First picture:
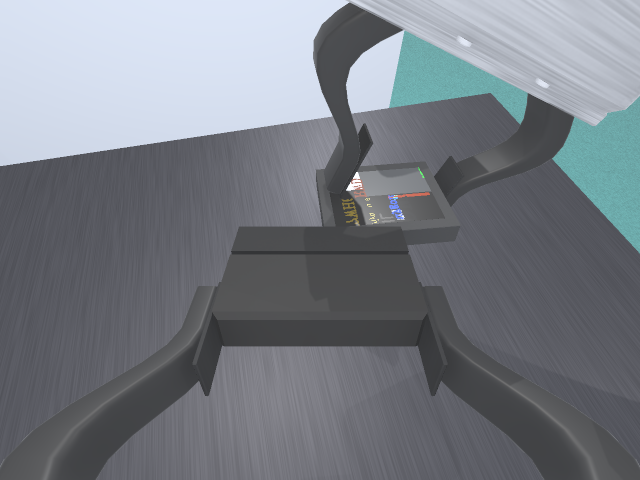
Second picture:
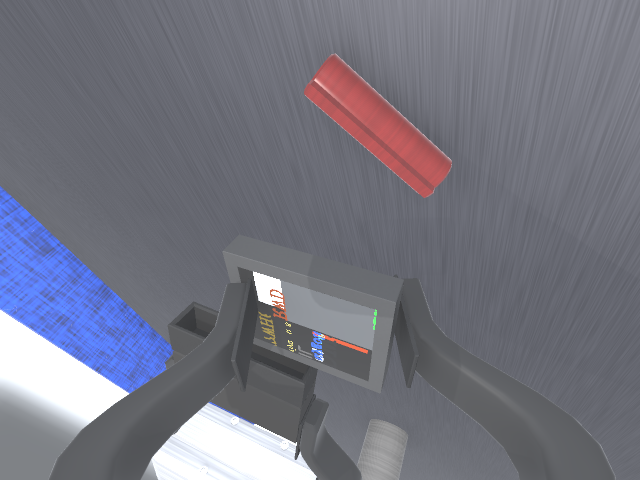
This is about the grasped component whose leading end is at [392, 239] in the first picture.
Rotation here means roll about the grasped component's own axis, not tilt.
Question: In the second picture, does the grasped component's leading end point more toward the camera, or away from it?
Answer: Away

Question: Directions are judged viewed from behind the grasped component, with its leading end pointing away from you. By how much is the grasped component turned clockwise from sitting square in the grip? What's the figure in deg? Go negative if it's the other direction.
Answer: 25
